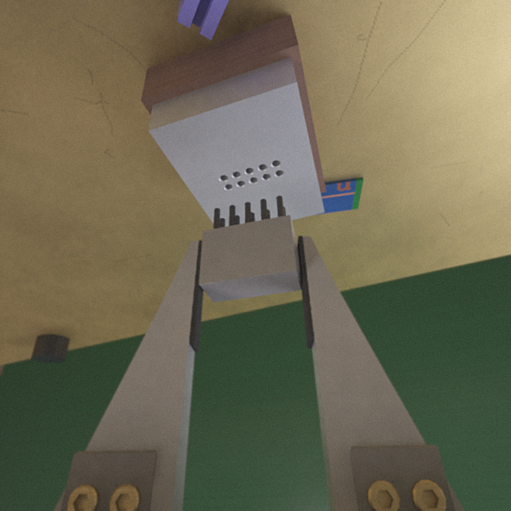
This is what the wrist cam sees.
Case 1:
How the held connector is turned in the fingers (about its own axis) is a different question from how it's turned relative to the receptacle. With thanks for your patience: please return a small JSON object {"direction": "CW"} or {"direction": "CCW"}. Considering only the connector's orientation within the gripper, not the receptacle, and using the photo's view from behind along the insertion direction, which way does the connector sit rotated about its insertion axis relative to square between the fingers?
{"direction": "CCW"}

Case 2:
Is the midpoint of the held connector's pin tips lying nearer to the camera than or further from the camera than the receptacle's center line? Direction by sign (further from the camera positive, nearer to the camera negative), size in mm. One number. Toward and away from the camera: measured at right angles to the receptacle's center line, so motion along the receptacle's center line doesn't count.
-7.3

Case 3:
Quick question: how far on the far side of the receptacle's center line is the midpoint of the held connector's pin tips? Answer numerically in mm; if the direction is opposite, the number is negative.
-7.3

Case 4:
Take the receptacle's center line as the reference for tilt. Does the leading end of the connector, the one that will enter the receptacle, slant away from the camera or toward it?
away

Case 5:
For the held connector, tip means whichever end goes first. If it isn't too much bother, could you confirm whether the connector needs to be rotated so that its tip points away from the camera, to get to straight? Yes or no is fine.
No

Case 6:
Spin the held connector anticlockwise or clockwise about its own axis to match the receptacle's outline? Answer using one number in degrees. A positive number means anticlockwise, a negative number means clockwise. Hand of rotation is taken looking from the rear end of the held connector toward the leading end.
3

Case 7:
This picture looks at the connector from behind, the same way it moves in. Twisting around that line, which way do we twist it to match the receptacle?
Counterclockwise.

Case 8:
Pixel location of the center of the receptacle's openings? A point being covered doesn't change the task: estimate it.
[251, 176]

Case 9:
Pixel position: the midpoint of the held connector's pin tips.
[249, 209]

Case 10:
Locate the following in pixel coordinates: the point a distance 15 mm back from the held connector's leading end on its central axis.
[250, 246]

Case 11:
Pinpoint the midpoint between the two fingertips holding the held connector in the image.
[250, 243]

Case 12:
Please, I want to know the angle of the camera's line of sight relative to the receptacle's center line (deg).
45

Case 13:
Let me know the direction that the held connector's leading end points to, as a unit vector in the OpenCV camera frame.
[-0.02, -0.82, 0.57]

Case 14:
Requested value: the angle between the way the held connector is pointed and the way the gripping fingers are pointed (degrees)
1

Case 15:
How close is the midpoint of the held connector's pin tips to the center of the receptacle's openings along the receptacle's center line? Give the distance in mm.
21.9 mm

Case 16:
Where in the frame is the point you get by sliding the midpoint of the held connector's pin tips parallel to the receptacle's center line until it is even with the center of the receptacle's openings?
[246, 161]
